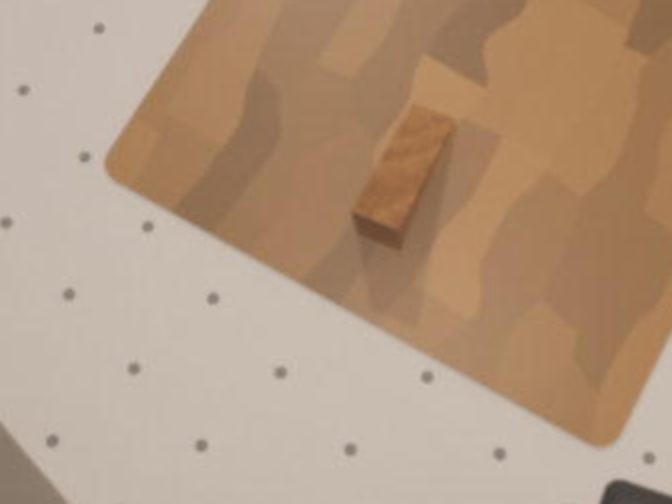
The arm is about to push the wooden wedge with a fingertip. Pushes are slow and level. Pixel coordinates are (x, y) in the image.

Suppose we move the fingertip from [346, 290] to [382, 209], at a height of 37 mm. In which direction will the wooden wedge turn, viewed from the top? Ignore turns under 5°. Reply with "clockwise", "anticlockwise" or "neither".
neither
